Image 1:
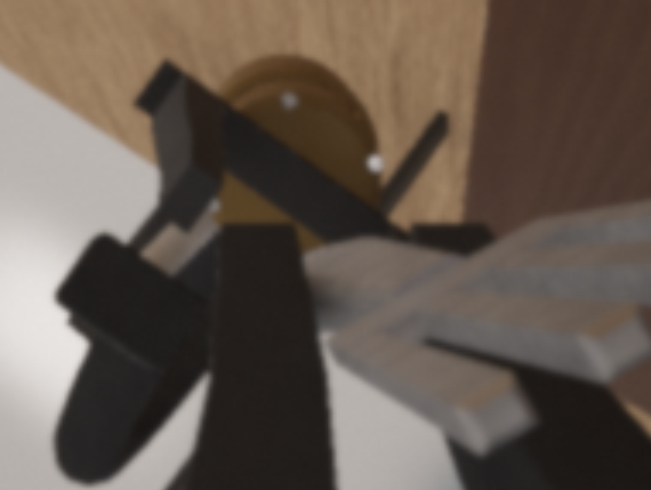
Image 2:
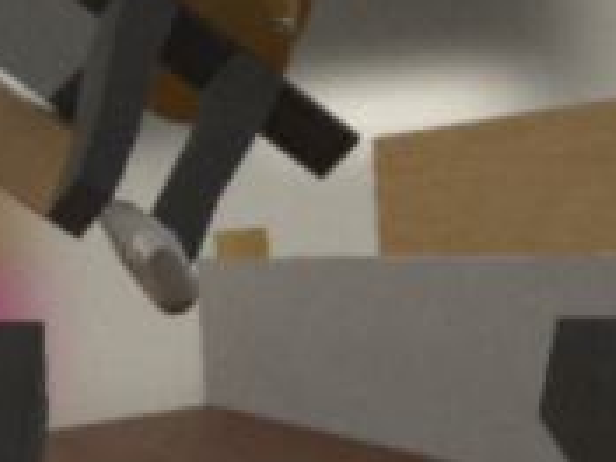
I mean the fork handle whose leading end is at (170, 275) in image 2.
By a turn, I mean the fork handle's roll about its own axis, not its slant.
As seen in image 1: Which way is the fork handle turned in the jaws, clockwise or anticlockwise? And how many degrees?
anticlockwise, 28.6°
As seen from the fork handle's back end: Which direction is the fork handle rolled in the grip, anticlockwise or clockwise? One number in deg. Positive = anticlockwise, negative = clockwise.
28.6
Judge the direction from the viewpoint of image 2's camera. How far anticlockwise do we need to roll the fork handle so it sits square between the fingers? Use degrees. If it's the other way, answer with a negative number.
28.6
